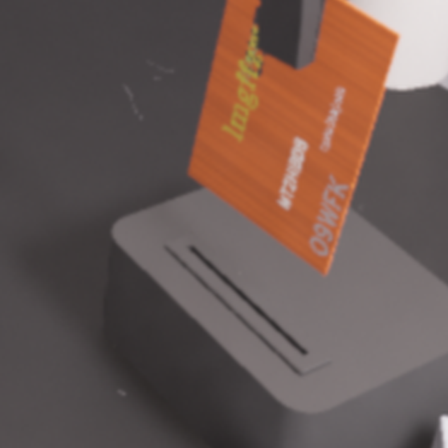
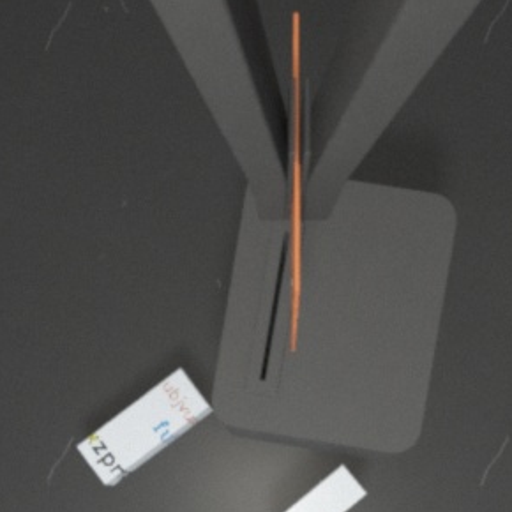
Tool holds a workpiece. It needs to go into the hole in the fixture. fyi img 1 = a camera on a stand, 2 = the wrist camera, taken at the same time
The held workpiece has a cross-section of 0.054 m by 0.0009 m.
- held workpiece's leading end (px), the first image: (254, 222)
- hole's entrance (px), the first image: (245, 297)
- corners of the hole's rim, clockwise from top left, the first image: (186, 247), (191, 244), (308, 352), (302, 355)
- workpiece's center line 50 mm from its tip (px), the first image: (290, 91)
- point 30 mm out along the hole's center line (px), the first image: (259, 219)
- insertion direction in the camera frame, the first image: [-0.05, 0.84, 0.54]
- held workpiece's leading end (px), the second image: (292, 269)
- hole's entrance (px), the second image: (275, 306)
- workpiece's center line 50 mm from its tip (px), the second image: (294, 216)
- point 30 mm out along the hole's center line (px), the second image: (274, 278)
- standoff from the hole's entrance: 22.3 mm
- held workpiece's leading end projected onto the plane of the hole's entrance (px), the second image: (291, 291)
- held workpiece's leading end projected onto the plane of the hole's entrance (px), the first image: (244, 279)
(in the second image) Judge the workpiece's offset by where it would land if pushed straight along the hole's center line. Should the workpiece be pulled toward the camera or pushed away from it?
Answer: pulled
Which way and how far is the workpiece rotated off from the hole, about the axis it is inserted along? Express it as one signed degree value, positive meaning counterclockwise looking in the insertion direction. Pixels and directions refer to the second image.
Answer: +10°
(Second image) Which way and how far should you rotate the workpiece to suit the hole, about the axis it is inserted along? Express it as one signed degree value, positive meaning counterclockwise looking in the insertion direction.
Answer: -10°
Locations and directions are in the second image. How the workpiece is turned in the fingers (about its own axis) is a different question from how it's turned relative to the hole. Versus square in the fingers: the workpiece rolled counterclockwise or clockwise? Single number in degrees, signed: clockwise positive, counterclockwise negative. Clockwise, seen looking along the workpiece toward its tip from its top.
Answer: 0
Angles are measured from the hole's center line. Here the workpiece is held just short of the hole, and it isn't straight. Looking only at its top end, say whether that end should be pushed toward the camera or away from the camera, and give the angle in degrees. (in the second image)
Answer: Away from the camera, 5°
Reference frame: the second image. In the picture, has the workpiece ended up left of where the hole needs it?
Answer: No
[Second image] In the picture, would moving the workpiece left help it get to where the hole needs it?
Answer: Yes
